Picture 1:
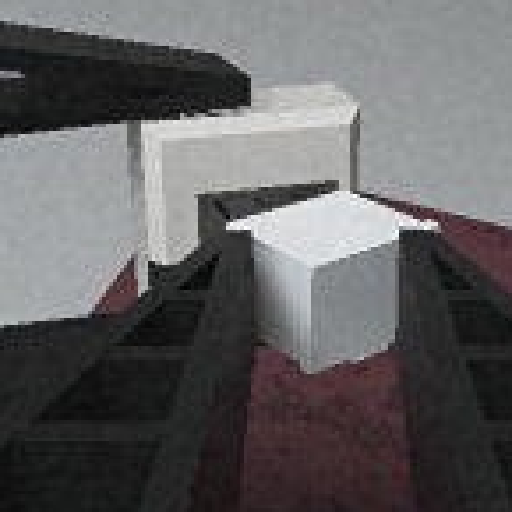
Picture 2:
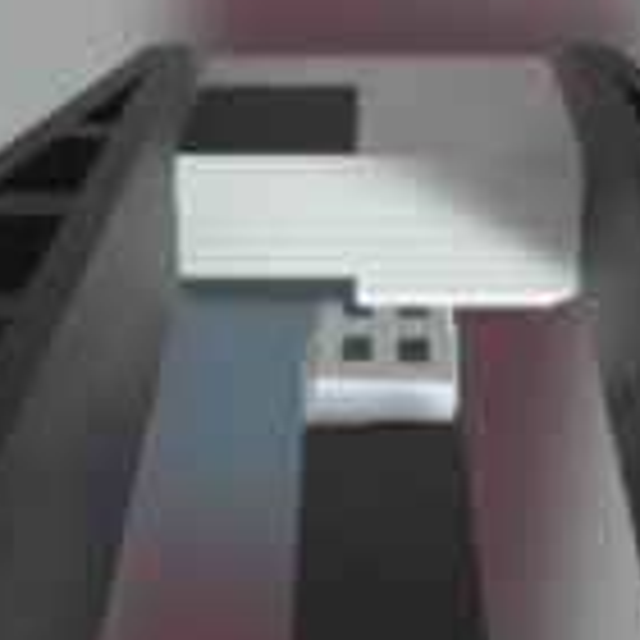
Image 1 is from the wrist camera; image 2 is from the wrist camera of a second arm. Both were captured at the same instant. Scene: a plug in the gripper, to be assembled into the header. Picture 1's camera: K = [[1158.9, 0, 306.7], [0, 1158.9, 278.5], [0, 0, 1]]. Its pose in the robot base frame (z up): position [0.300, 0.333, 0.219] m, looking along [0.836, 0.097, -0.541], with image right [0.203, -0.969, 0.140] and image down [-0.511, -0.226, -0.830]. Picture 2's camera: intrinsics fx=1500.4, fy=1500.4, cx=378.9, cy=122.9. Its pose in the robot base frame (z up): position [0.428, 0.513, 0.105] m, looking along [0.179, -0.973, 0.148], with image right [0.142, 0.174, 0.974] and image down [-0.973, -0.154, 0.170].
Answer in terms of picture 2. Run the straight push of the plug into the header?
Not yet. Tilt the plug's tail end 2° right and 23° to the near side, pivoting on its leading end. Then push it straight in.

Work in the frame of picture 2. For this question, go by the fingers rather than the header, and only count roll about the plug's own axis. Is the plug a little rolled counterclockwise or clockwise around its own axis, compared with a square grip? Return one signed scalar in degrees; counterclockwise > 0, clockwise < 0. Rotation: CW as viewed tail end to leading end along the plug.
-2
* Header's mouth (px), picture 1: [269, 234]
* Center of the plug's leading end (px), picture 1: [285, 253]
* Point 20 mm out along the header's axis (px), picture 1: [311, 286]
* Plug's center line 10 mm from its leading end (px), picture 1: [332, 276]
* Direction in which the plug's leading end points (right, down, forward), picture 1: [-0.65, -0.33, 0.69]
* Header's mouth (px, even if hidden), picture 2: [386, 239]
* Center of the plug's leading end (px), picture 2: [386, 306]
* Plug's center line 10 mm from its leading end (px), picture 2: [382, 365]
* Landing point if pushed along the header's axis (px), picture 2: [386, 239]
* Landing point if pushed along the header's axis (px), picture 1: [270, 234]
